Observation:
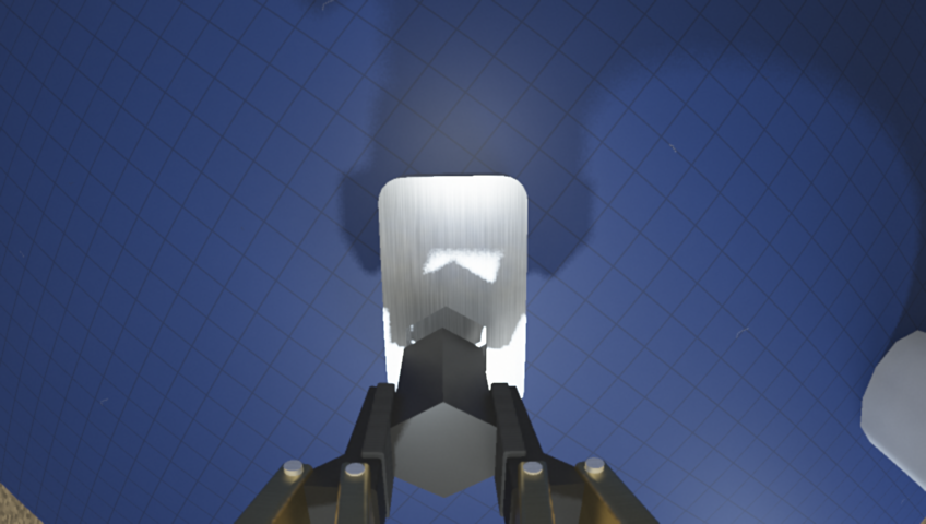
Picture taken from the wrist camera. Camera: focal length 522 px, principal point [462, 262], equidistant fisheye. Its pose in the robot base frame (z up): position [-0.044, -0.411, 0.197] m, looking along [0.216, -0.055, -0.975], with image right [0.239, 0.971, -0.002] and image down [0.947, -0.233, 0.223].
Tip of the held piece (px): [442, 368]
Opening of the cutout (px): [446, 350]
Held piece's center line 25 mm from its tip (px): [443, 401]
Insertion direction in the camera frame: [0.00, -0.22, 0.97]
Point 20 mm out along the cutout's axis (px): [445, 371]
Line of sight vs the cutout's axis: 23°
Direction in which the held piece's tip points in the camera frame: [-0.04, -0.25, 0.97]
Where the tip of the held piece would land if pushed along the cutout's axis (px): [443, 358]
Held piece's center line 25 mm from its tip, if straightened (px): [440, 399]
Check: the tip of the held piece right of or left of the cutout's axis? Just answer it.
Left
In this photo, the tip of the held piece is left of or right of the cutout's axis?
Left
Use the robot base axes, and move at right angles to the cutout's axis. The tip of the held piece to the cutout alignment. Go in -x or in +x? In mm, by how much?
3 mm -x
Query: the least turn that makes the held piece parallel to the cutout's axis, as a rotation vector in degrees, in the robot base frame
[2, -2, 0]
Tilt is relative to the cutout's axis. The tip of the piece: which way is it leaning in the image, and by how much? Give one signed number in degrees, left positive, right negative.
2°
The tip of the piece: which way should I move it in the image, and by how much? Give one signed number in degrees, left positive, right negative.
-2°
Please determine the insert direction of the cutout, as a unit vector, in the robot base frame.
[0.00, 0.00, -1.00]
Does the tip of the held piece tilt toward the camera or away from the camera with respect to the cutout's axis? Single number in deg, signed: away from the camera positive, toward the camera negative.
-1
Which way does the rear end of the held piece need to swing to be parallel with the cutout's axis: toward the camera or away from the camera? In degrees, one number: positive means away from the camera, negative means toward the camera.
-1
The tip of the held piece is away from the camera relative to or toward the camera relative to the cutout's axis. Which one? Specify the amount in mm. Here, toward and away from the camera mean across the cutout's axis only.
4 mm away
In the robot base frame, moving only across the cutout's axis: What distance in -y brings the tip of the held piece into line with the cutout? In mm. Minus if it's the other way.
-2
